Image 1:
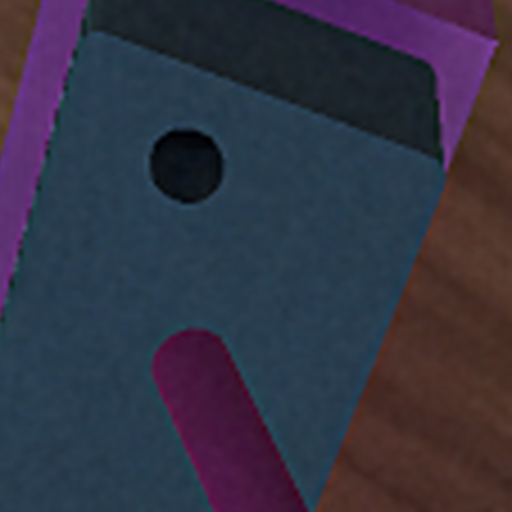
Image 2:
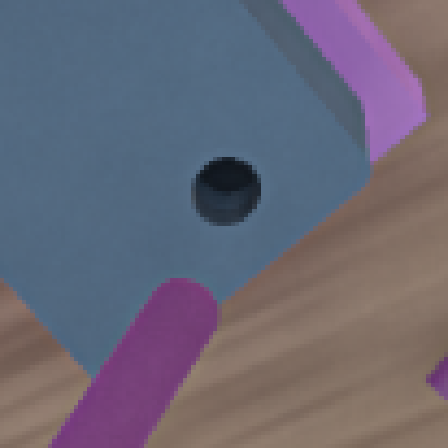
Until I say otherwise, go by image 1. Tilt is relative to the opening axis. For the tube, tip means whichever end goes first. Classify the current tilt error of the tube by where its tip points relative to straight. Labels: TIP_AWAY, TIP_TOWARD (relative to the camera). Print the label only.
TIP_TOWARD

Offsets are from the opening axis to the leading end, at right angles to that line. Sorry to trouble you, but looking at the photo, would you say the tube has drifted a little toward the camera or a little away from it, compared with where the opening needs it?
away

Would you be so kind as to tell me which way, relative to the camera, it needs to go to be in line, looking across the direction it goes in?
Toward the camera

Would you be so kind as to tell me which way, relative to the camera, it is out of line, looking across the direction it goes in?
Away from the camera

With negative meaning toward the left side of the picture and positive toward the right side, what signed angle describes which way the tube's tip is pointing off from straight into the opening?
-19°

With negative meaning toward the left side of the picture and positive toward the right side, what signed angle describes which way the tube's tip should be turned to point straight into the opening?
+19°

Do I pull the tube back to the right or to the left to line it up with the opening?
left

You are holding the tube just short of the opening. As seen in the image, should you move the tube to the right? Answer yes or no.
No

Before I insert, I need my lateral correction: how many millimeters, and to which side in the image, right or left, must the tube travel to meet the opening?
2.8 mm, left
